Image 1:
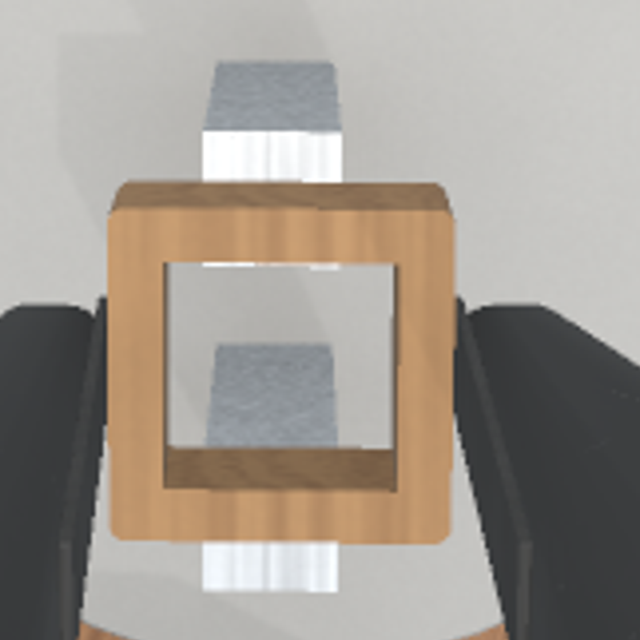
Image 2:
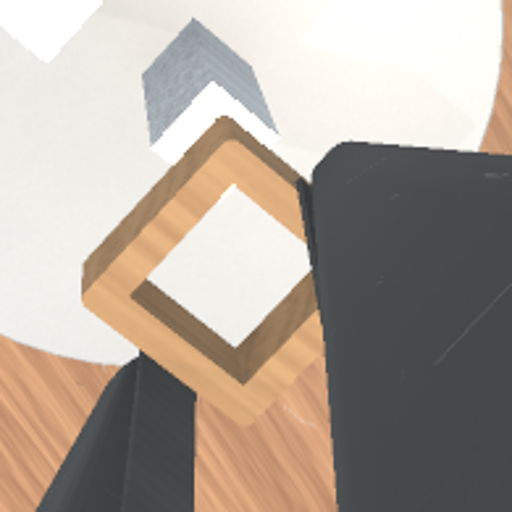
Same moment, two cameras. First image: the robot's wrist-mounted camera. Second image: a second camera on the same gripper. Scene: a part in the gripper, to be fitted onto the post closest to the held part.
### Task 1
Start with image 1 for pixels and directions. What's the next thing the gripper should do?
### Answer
It's lined up and straight, so guide it straight on.

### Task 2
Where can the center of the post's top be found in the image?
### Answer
(272, 199)

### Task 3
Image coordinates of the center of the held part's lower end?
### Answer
(280, 340)

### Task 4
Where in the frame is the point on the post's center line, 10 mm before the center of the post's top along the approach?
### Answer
(270, 234)

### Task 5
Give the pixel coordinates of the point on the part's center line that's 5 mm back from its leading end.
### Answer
(280, 367)

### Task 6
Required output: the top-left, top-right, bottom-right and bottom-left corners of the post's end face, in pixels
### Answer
(202, 131), (341, 132), (340, 267), (202, 266)

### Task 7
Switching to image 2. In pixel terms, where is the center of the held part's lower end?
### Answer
(230, 254)

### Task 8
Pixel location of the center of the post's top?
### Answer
(215, 142)

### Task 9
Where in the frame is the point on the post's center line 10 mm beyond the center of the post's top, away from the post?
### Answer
(224, 174)

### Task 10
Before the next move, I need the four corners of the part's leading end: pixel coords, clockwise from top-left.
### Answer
(223, 109), (381, 241), (238, 391), (77, 267)

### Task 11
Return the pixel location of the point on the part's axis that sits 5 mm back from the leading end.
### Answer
(236, 277)

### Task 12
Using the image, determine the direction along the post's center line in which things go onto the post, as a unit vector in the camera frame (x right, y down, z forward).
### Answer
[-0.09, -0.26, 0.96]

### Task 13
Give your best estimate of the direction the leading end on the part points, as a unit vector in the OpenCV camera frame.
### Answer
[-0.08, -0.26, 0.96]

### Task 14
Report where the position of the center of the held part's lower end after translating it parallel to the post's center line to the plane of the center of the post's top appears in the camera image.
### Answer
(204, 142)

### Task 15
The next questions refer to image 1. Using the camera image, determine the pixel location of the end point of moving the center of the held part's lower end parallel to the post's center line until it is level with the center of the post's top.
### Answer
(283, 213)

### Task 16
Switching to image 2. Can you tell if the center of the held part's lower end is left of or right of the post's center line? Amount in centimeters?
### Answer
Left, 0.1 cm

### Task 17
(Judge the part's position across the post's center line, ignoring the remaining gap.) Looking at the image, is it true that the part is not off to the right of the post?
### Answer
Yes
